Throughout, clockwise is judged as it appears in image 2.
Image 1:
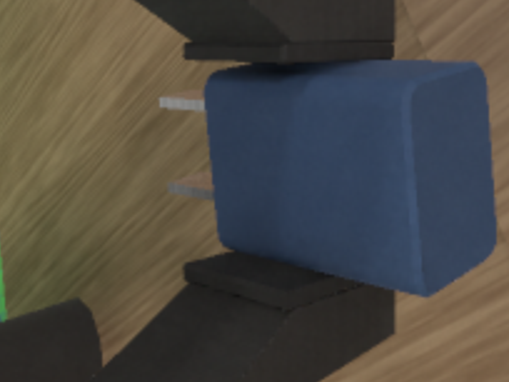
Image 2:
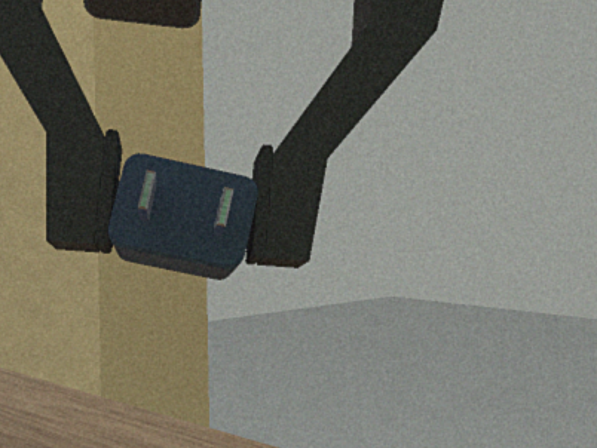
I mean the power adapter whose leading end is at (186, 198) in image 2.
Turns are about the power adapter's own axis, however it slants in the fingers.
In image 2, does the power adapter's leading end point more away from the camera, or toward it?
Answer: toward
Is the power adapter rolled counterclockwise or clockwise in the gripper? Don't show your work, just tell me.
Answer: clockwise
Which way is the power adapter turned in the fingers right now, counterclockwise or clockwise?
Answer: clockwise
